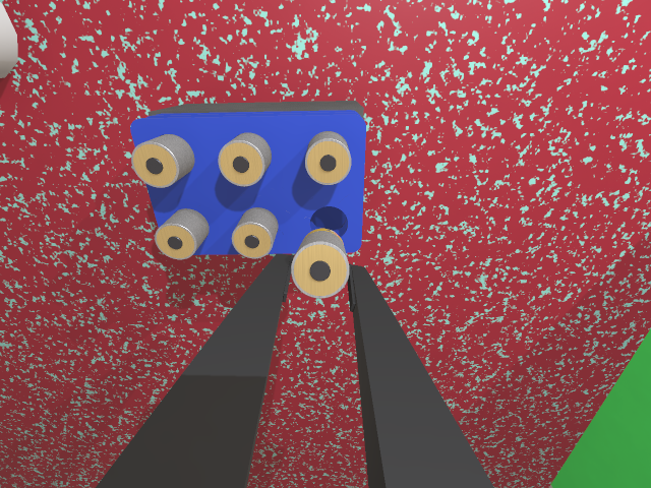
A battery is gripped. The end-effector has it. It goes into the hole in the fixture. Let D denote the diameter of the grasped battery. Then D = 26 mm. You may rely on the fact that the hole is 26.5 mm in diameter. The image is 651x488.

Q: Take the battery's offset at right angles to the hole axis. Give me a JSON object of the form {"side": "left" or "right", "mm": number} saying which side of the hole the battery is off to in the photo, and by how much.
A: {"side": "left", "mm": 4.1}

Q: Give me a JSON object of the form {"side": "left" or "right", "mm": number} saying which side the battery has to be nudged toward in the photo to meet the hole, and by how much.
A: {"side": "right", "mm": 4.1}

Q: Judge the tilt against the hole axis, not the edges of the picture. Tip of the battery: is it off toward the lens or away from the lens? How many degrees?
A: Away from the lens, 19°

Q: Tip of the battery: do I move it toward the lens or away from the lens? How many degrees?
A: Toward the lens, 19°

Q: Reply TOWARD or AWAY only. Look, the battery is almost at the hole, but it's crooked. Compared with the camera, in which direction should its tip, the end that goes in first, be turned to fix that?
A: TOWARD
